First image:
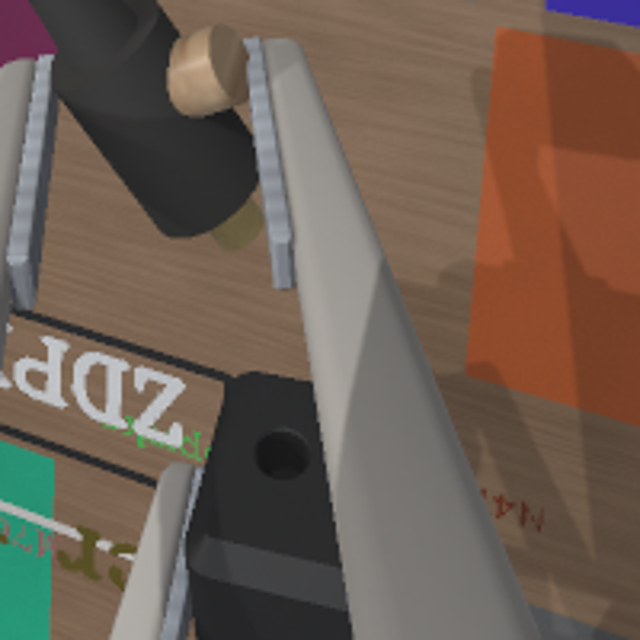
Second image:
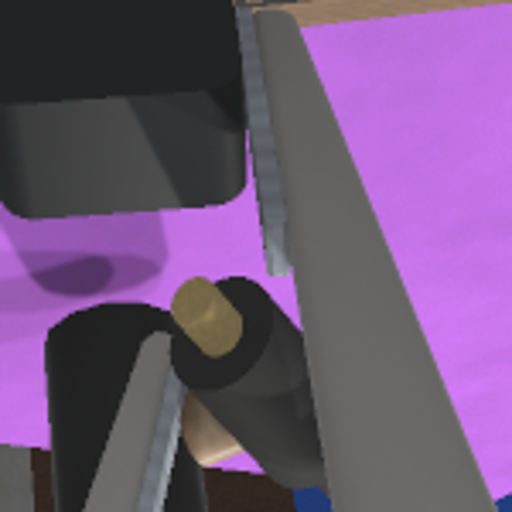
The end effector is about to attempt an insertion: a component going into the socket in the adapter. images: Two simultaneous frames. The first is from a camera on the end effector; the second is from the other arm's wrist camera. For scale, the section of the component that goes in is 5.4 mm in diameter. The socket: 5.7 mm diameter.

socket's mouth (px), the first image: (282, 453)
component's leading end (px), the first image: (241, 230)
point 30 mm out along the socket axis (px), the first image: (263, 240)
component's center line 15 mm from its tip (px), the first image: (160, 119)
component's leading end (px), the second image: (191, 299)
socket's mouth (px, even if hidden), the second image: (148, 115)
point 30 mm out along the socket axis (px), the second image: (167, 322)
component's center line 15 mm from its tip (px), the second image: (262, 378)
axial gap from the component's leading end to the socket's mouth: 29.0 mm
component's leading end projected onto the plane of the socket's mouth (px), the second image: (176, 99)
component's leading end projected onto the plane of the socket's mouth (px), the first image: (261, 433)

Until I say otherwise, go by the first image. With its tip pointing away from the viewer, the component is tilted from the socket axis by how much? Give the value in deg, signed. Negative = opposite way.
-6.7

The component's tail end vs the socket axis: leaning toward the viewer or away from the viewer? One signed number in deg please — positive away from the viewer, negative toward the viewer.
6.7

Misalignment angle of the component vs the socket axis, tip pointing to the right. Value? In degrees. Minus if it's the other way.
27.4

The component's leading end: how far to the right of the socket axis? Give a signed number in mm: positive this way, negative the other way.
-2.1

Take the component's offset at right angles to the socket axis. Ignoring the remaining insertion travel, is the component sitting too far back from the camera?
Yes.

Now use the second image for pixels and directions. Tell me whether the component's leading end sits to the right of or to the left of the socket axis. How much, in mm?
2.7 mm right

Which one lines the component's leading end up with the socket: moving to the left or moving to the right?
left
